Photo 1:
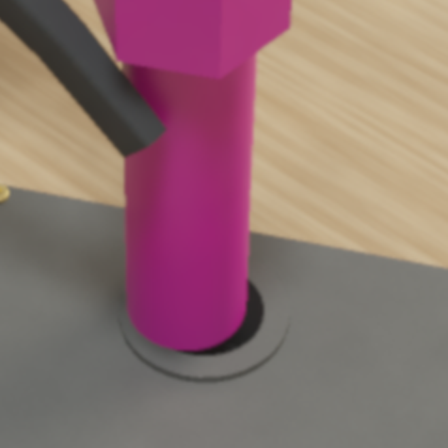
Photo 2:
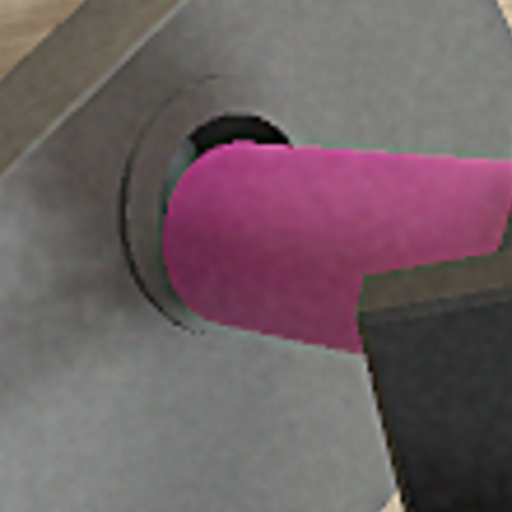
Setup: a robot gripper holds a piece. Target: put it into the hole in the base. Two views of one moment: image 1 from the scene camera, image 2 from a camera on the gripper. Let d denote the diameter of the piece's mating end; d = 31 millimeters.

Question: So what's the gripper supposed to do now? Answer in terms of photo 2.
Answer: Move the piece 4.7 mm toward the top of the picture and 1.3 mm to the far side. Then slide it straight in.
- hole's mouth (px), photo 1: x=204, y=309
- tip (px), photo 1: x=186, y=303
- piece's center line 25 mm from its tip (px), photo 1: x=186, y=239
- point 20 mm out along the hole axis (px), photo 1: x=205, y=258
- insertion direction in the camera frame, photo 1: [-0.01, 0.72, 0.70]
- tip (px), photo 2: x=239, y=234
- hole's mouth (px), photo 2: x=236, y=206
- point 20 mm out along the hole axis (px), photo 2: x=312, y=215
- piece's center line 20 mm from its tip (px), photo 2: x=315, y=245
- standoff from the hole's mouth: 3.3 mm
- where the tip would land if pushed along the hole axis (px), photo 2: x=227, y=233
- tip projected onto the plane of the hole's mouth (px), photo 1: x=185, y=311

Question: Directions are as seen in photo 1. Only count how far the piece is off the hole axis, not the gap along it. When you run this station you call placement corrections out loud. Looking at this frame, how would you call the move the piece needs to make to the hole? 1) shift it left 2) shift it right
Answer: 2

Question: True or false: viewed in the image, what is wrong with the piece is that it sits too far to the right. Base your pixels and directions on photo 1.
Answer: False
